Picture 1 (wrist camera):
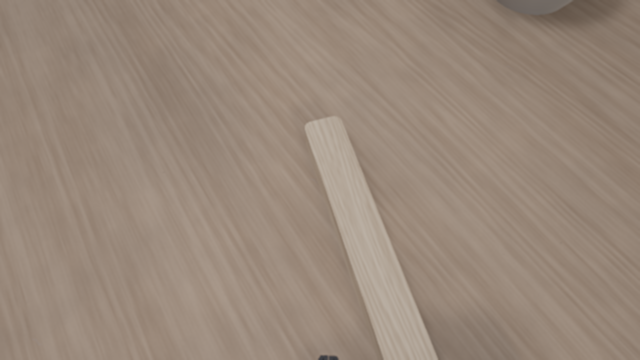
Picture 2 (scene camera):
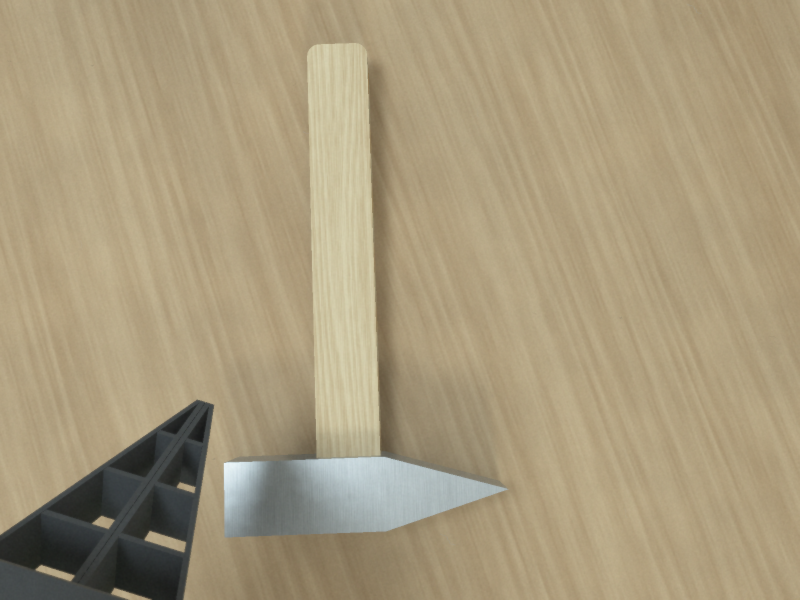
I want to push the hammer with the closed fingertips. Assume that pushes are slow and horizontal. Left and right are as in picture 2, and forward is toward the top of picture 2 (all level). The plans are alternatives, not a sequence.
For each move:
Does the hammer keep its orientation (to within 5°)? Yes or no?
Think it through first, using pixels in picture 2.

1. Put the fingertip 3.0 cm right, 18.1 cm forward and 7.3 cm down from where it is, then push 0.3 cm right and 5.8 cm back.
Center of mass: (341, 466)
Path: (324, 4) to (330, 129)
Looking along the push, its line passes 0.1 cm left of the center of mass.
That leaves almost no lever to turn it.
Answer: Yes

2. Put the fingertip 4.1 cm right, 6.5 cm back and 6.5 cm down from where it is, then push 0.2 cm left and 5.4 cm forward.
Center of mass: (341, 466)
Path: (344, 580) to (340, 441)
The line of the push goes through the center of mass.
That leaves almost no lever to turn it.
Answer: Yes
